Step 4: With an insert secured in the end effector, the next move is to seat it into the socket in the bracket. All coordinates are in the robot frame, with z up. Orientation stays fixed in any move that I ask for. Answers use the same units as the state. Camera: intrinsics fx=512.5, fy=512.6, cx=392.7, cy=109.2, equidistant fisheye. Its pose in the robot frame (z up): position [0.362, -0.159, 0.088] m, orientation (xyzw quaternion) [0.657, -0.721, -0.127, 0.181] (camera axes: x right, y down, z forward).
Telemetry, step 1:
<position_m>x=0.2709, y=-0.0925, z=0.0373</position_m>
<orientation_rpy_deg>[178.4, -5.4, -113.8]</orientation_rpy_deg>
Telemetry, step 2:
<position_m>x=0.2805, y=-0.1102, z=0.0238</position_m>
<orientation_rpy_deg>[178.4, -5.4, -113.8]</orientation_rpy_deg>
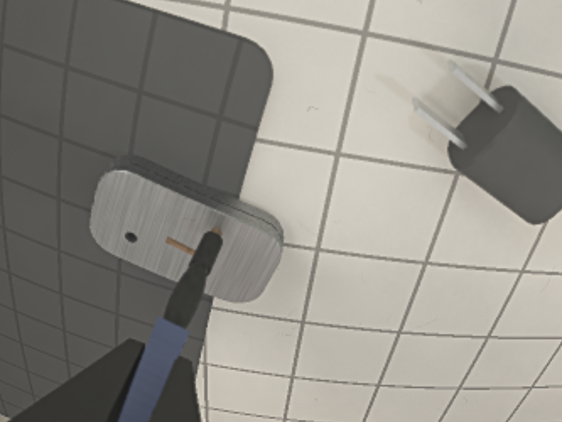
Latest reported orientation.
[178.4, -5.4, -113.8]
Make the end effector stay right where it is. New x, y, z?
x=0.2805, y=-0.1102, z=0.0238
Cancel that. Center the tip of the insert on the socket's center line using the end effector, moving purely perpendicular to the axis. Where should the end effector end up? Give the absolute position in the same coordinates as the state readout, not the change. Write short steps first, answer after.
Now at x=0.2805, y=-0.1102, z=0.0238
Move by x=-0.0010, y=0.0278, z=0.0000
x: 0.2805 - 0.0010 = 0.2795
y: -0.1102 + 0.0278 = -0.0824
z: 0.0238 + 0.0000 = 0.0238
So: x=0.2795, y=-0.0824, z=0.0238
